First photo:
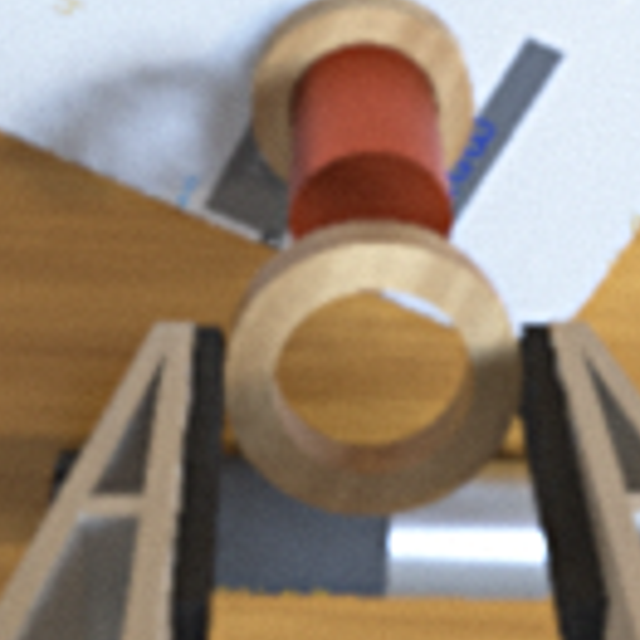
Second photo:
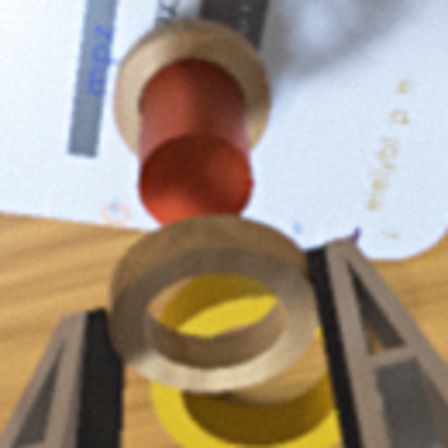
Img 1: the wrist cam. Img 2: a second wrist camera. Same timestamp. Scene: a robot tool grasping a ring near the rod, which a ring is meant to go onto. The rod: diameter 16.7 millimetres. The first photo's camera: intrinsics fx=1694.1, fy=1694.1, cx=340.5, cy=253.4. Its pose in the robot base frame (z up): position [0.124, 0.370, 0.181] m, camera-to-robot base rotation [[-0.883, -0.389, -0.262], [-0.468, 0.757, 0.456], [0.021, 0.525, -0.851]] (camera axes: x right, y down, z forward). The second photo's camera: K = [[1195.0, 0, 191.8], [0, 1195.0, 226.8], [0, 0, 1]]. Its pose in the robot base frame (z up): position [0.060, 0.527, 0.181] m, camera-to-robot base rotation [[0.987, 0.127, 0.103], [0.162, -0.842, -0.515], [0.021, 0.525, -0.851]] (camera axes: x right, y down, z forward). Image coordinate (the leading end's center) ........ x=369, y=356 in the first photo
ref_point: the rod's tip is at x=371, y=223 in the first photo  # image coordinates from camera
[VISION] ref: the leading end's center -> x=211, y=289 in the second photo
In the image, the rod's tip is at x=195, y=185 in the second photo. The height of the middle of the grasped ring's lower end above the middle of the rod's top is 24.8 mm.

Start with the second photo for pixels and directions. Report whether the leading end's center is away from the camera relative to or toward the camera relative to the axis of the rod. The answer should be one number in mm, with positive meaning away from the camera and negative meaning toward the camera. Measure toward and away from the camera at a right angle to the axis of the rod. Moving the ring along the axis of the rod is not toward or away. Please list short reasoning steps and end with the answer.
The second photo: leading end at x=211, y=289, rod at x=195, y=185
The first photo: leading end at x=369, y=356, rod at x=371, y=223
Let g be the gap along the axis, d the offset away from the second photo's camera, and s the offset to the right in the second photo
s ≈ 1.4 mm
In the second photo it looks 13.0 mm out along the axis: 0.5 g + 0.87 d - 0.01 s = 13.0
In the first photo it looks 11.7 mm out along the axis: 0.51 g - 0.81 d - 0.29 s = 11.7
Solving: g = 24.8 mm, d = 0.7 mm
Final answer: 0.7
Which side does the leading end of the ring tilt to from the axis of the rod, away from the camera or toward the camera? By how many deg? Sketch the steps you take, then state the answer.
Leading end at x=211, y=289
10 mm back along its center line: x=217, y=349
If it were straight, that would be at x=214, y=337
The difference has a component of 13.3 px away from the camera
At about 6.78 px/mm, that's 13.3 / 6.78 = 2.0 mm
Its tail end leans asin(2.0 / 10) = 12° that way, so its leading end points toward the camera
Final answer: Toward, 12°
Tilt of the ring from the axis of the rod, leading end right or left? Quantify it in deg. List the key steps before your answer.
Leading end at x=211, y=289
10 mm back along its center line: x=217, y=349
If it were straight, that would be at x=214, y=337
The difference has a component of 2.2 px right
At about 8.48 px/mm, that's 2.2 / 8.48 = 0.3 mm
Its tail end leans asin(0.3 / 10) = 2° that way, so its leading end points left
Final answer: Left, 2°
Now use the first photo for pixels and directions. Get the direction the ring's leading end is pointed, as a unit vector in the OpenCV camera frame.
[-0.05, -0.35, 0.94]
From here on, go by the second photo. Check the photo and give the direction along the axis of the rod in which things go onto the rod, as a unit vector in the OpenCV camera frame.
[-0.02, -0.53, 0.85]
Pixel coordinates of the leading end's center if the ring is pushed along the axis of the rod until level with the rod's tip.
x=205, y=189
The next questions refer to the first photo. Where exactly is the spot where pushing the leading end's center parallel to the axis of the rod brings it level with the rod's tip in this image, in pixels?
x=360, y=214
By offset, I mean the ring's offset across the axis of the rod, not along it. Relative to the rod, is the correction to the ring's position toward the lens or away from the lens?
Away from the lens
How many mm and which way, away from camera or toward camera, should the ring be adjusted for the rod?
1.2 mm away from the camera.
